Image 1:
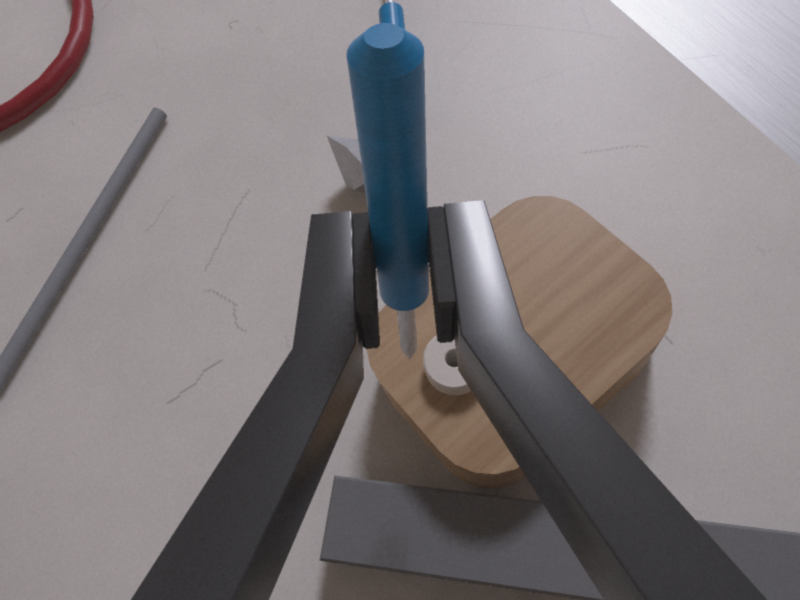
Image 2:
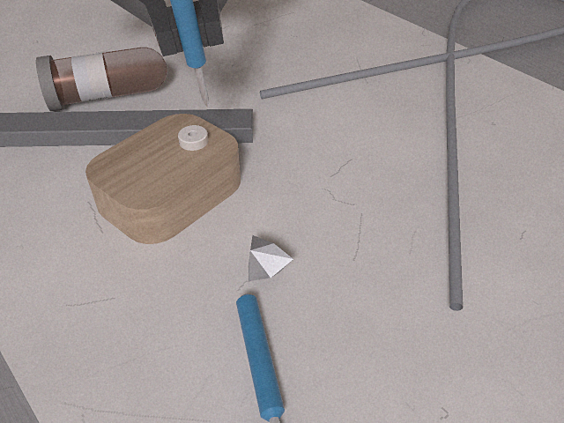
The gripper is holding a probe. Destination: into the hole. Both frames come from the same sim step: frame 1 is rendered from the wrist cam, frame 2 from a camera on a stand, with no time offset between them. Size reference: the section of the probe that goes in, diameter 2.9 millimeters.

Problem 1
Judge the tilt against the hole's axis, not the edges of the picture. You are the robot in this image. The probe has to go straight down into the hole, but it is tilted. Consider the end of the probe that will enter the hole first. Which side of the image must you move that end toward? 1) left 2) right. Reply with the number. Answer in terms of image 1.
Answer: 2

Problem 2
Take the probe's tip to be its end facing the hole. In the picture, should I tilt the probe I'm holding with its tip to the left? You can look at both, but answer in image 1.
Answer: No

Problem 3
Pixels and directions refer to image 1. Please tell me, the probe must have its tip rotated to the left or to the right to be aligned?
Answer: To the right.

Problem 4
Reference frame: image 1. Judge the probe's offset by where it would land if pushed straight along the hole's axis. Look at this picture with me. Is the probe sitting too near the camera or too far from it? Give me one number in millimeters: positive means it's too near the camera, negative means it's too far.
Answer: +1.2 mm

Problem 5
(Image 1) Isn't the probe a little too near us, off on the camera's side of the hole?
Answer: Yes

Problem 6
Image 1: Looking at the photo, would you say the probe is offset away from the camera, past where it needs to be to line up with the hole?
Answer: No

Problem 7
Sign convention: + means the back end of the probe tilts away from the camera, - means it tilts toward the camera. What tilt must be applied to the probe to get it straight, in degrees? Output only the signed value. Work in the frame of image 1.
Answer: -6

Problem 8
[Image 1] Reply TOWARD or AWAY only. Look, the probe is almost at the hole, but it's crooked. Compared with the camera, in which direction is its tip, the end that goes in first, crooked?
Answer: TOWARD

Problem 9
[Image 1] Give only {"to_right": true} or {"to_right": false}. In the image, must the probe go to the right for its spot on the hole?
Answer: {"to_right": true}

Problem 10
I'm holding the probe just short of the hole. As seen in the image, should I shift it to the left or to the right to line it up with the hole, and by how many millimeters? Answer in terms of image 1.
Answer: To the right, 8.0 mm

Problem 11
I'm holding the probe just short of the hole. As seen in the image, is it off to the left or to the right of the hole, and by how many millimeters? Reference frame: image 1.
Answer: To the left, 8.0 mm
